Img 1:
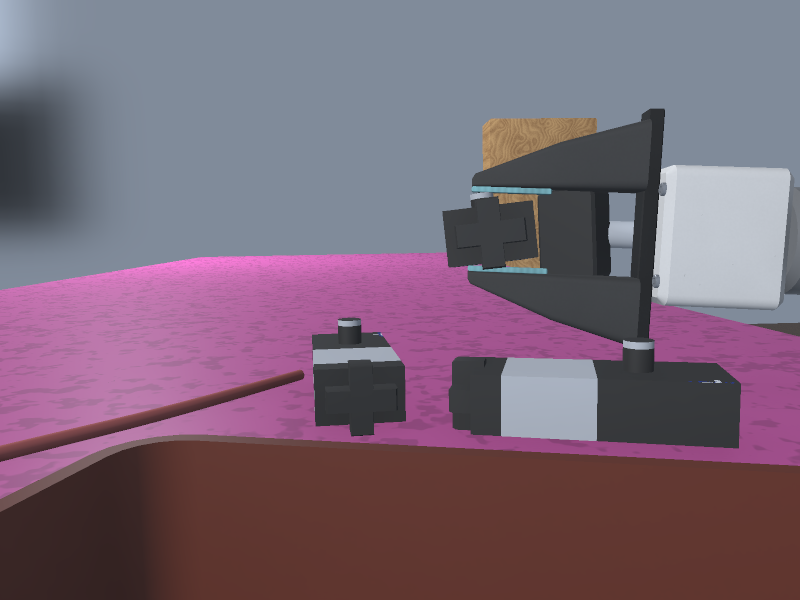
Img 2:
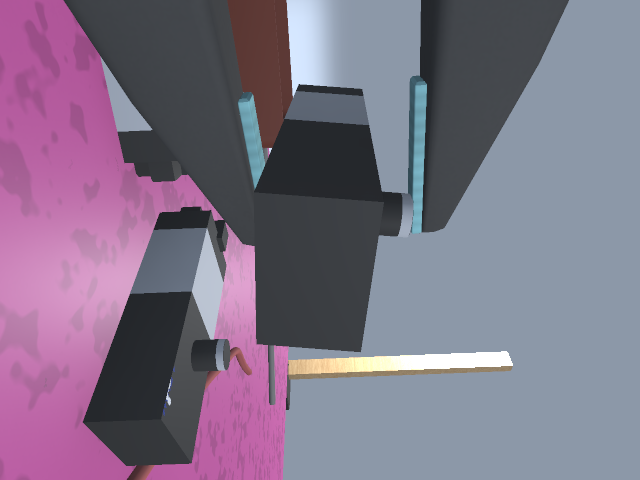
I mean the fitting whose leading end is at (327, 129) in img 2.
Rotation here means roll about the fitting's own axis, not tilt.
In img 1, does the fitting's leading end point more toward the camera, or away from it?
toward
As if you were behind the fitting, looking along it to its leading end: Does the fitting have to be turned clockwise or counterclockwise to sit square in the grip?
counterclockwise
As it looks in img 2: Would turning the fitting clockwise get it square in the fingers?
no
